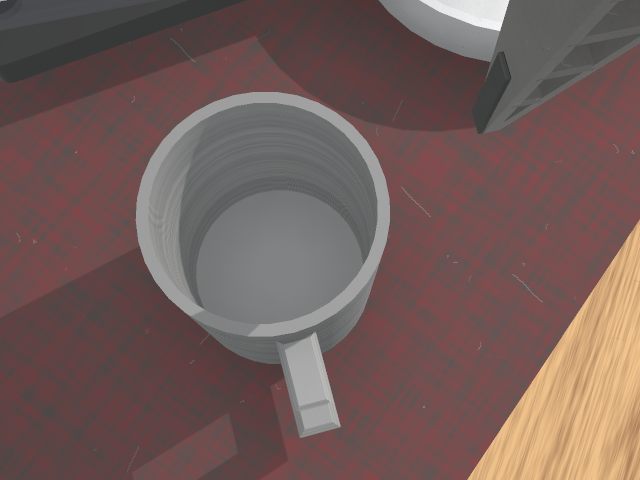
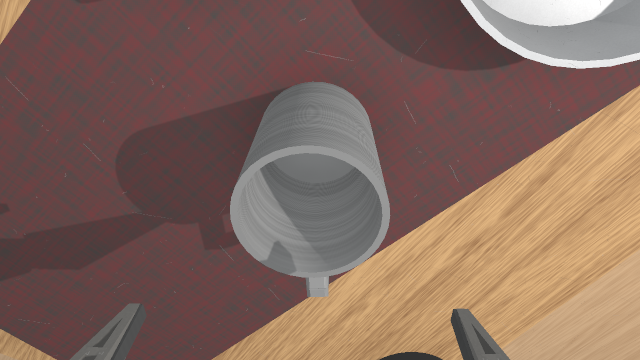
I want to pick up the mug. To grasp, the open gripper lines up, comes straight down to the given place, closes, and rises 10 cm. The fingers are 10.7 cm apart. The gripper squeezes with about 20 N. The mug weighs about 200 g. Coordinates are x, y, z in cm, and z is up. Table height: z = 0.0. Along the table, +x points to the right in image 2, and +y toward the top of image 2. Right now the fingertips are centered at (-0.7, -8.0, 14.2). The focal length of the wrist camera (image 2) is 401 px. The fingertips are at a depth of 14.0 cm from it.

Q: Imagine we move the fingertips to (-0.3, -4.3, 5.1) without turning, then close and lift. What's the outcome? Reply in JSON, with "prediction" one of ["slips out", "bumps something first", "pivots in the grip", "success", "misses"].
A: {"prediction": "slips out"}

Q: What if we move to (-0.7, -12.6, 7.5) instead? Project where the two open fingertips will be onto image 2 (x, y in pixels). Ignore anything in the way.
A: (211, 275) and (405, 277)
